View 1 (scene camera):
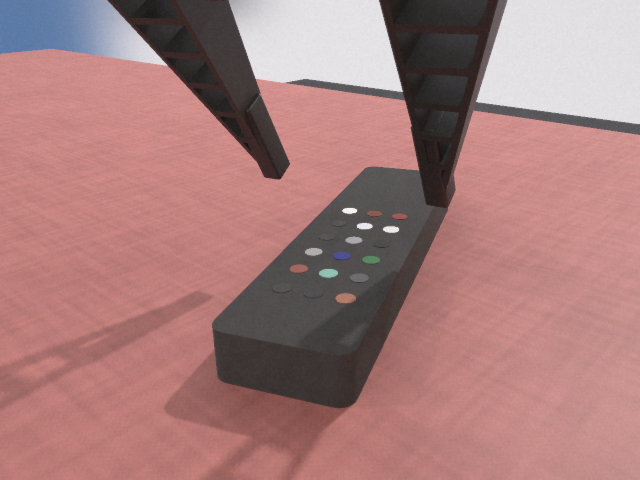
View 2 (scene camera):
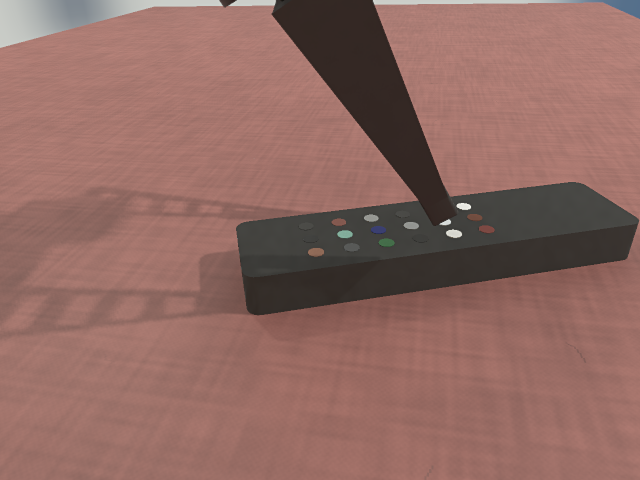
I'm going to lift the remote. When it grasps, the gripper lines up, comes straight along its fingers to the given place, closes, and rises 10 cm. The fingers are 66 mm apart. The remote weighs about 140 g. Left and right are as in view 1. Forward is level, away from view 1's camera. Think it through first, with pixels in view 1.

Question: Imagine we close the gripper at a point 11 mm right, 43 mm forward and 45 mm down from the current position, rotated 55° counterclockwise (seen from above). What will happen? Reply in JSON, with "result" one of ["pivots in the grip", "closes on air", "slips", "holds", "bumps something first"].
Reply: Open fingertips: (311, 252) and (424, 228)
Their height above the table: -2 mm
Way in: a finger hits the remote at (323, 225).
Answer: {"result": "bumps something first"}
